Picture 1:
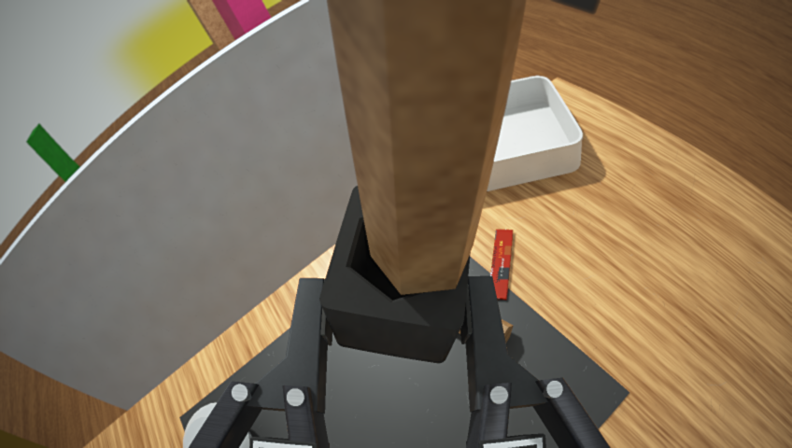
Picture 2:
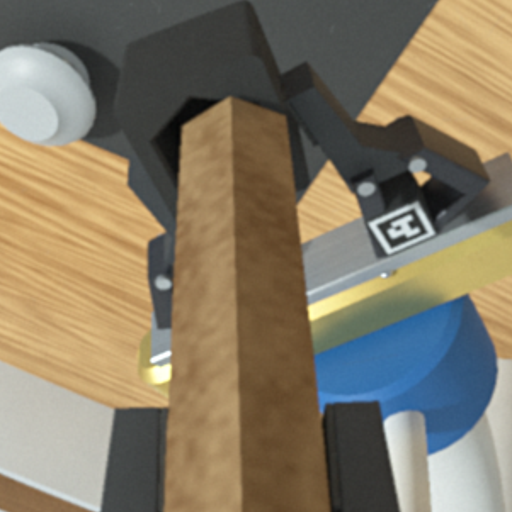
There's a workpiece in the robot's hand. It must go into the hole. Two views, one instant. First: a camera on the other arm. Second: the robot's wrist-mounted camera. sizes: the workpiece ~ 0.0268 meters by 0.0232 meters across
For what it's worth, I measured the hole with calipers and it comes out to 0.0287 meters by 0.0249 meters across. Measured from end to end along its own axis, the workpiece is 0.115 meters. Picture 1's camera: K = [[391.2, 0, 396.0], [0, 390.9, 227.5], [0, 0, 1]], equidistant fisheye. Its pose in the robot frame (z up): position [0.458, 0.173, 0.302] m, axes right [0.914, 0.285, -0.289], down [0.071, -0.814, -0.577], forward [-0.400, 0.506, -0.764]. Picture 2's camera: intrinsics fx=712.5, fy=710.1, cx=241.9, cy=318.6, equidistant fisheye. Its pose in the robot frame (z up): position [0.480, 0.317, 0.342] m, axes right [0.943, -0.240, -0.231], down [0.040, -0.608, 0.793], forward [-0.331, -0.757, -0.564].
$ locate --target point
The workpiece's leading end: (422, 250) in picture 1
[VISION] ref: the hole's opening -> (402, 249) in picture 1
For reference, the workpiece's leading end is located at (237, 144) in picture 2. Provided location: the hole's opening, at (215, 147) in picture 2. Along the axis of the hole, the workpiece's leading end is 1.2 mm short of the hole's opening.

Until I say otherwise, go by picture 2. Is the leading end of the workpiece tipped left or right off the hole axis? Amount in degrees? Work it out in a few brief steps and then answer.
Leading end at (237, 144)
50 mm back along its center line: (242, 309)
If it were straight, that would be at (249, 301)
The difference has a component of 7.2 px left
At about 5.57 px/mm, that's 7.2 / 5.57 = 1.3 mm
Its tail end leans asin(1.3 / 50) = 1° that way, so its leading end points right
Answer: 1° right
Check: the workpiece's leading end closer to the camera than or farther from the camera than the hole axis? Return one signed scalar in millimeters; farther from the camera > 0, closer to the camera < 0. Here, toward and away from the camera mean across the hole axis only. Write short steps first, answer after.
Picture 2: leading end at (237, 144), hole at (215, 147)
Picture 1: leading end at (422, 250), hole at (402, 249)
Let g be the gap along the axis, d the offset away from picture 2's camera, and s the offset to the right in picture 2
s ≈ 5.0 mm
In picture 2 it looks -0.6 mm out along the axis: 0.56 g + 0.83 d - 0.02 s = -0.6
In picture 1 it looks -0.1 mm out along the axis: 0.52 g - 0.77 d - 0.37 s = -0.1
Solving: g = 1.2 mm, d = -1.4 mm
Answer: -1.4
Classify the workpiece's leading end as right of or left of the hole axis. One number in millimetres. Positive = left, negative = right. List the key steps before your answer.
Leading end at (237, 144), hole at (215, 147)
Gap along the axis ≈ 1.2 mm
Pushed straight in, it lands at (236, 141)
Its miss has a component of 21.5 px right
Scale that way ≈ 4.31 px/mm
Offset = 21.5 / 4.31 = 5.0 mm
Answer: -5.0
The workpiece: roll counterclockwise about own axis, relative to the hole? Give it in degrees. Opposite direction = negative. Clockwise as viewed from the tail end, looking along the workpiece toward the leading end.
-15
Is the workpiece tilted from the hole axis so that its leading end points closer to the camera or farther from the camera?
closer
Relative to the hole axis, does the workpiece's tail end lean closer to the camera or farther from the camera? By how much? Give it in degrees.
3° farther
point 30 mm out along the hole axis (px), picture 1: (406, 171)
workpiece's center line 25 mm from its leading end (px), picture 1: (425, 190)
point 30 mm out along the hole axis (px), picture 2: (219, 231)
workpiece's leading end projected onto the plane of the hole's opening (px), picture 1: (422, 253)
